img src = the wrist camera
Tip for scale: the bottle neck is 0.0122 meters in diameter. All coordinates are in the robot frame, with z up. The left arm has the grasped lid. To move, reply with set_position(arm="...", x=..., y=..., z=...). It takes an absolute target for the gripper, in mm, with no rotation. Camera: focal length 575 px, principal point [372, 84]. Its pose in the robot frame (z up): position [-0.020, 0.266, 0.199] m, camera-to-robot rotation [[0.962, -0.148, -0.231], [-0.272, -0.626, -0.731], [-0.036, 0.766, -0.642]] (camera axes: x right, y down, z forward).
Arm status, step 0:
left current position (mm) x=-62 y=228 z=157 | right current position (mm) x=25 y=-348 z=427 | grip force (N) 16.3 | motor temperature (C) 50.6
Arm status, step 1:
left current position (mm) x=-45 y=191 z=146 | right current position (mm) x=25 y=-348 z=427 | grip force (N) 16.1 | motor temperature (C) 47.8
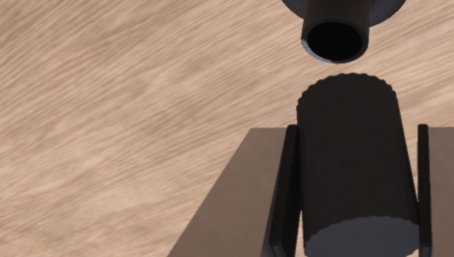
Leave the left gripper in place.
set_position(arm="left", x=-45, y=191, z=146)
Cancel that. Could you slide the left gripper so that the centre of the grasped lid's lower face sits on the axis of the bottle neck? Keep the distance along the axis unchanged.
set_position(arm="left", x=-46, y=196, z=146)
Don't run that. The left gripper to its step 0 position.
set_position(arm="left", x=-62, y=228, z=157)
